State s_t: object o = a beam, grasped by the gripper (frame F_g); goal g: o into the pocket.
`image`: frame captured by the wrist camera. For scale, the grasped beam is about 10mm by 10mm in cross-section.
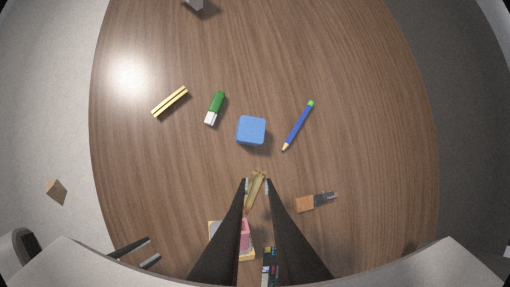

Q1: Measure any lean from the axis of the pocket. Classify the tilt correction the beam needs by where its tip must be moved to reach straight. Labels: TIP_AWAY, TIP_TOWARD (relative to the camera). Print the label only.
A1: TIP_TOWARD
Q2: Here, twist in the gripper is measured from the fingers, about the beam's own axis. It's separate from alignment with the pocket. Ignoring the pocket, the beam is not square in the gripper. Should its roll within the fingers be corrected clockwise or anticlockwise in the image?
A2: Anticlockwise
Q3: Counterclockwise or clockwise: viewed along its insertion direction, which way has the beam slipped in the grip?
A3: It has slipped clockwise in the grip.
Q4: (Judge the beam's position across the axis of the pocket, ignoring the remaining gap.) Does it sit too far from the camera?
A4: Yes.
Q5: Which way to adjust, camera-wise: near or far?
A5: Near.
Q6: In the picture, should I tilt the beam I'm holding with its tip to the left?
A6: No
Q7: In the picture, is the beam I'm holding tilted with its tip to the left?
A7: Yes
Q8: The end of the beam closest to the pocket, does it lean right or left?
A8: It leans left.
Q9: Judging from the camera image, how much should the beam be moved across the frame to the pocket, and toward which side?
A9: 5.4 mm toward the left
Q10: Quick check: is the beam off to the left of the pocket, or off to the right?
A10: It's off to the right.
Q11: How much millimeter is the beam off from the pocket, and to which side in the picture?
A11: 5.4 mm to the right
